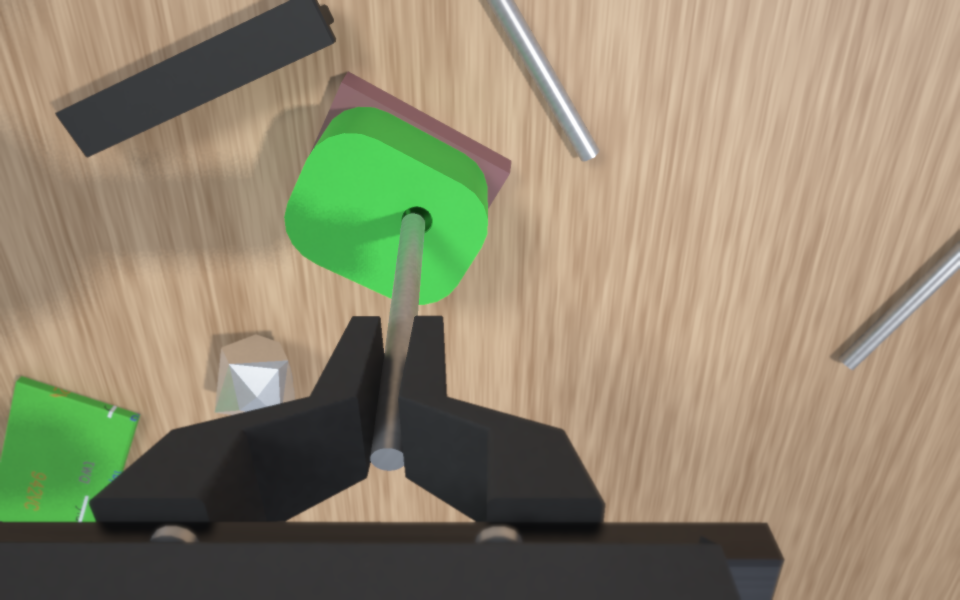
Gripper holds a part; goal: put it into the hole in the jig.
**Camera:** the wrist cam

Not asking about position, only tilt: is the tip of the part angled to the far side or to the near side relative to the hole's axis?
near side

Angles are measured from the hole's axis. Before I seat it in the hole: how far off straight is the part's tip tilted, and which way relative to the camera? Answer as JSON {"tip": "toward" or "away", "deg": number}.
{"tip": "toward", "deg": 6}

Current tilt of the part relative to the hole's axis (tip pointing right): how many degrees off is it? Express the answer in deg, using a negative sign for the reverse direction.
-3
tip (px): [413, 223]
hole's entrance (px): [417, 220]
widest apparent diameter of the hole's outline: 29 px
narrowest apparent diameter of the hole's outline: 26 px
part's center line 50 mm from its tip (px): [397, 378]
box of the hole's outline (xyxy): [402, 207, 431, 233]
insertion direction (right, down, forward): [0.00, -0.53, 0.85]
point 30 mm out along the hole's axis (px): [404, 286]
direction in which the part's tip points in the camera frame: [-0.02, -0.62, 0.78]
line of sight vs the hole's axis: 26 degrees
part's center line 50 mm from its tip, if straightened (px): [387, 352]
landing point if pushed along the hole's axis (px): [414, 220]
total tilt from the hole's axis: 7 degrees
